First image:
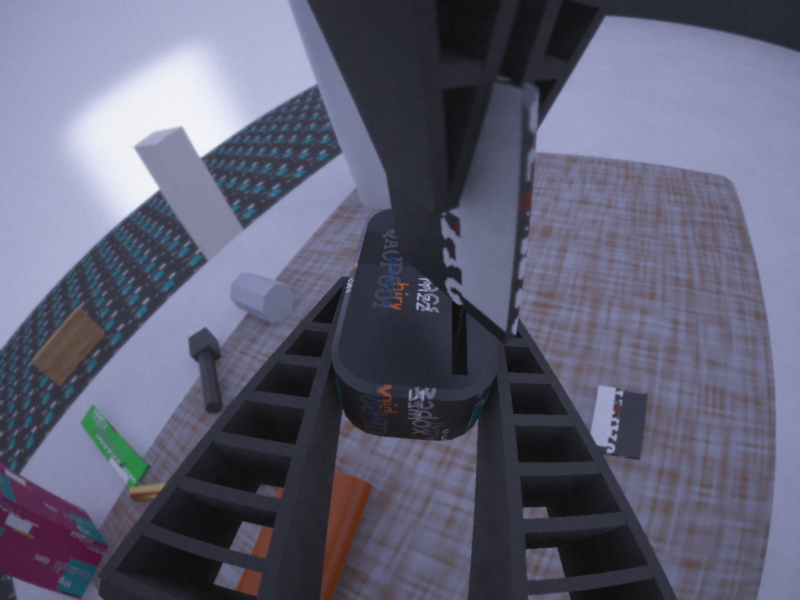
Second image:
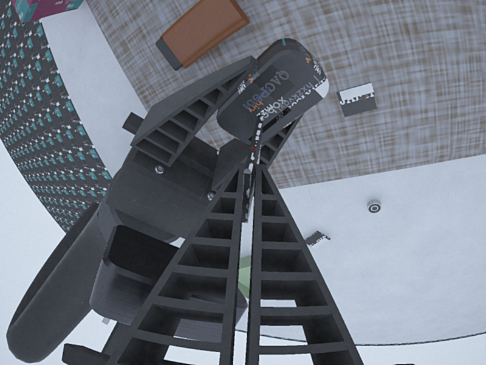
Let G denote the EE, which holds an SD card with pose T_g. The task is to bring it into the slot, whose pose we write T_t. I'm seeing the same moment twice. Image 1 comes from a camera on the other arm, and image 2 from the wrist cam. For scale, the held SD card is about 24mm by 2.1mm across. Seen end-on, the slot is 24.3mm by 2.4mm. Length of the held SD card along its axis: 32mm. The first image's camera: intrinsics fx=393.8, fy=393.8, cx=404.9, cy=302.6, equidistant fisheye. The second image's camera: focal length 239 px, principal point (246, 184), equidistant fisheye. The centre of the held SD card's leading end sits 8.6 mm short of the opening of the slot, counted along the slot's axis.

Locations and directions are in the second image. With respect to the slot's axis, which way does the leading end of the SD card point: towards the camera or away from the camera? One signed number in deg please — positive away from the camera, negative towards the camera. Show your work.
If it were straight, the SD card would be seen about 41° from end-on
It's seen about 36° from end-on
Its rear end leans 41 - 36 = 5° towards the camera, so its leading end points away from the camera
Final answer: 5
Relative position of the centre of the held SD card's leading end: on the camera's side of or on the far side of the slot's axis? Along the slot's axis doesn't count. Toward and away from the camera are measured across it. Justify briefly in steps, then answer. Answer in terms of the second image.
The second image: leading end at (258, 140), slot at (268, 125)
The first image: leading end at (451, 292), slot at (459, 313)
Let g be the gap along the axis, d the offset away from the second image's camera, and s the offset to the right in the second image
s ≈ -4.1 mm
In the second image it looks 5.9 mm out along the axis: 0.61 g + 0.79 d + 0.03 s = 5.9
In the first image it looks 2.9 mm out along the axis: 0.67 g - 0.45 d + 0.59 s = 2.9
Solving: g = 8.6 mm, d = 1.0 mm
Final answer: Far side
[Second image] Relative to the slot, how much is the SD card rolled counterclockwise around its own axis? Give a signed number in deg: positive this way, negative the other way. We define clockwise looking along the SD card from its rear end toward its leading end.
40
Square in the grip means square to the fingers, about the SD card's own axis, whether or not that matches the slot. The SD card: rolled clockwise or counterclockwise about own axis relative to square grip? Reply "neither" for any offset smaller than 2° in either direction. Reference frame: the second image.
neither
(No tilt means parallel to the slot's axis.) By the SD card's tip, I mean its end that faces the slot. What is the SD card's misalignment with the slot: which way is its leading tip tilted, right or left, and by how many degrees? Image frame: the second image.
Right, 6 degrees
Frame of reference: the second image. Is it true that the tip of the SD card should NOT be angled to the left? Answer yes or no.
no
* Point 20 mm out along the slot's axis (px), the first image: (477, 214)
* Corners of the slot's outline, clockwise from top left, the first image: (451, 265), (464, 266), (467, 375), (451, 374)
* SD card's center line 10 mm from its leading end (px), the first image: (448, 237)
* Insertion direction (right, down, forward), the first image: [-0.03, 0.68, 0.73]
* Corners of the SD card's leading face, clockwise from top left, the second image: (258, 114), (263, 114), (259, 163), (254, 162)
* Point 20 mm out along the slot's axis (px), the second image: (269, 158)
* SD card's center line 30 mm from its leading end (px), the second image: (246, 196)
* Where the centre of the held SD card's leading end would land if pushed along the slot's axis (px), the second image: (259, 127)
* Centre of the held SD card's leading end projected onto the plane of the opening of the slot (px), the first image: (445, 329)
